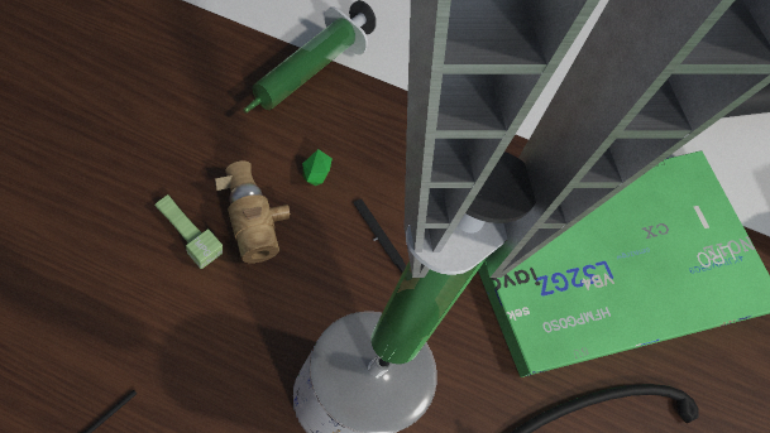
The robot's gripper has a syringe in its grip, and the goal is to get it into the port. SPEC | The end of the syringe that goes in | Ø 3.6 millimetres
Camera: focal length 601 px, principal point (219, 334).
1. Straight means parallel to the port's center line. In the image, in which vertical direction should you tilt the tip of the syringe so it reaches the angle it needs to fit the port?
Up
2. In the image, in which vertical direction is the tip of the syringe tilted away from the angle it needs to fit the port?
Down
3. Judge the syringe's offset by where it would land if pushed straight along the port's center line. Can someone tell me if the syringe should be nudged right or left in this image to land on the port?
It should be nudged right.
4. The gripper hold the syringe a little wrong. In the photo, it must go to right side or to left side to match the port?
Right side
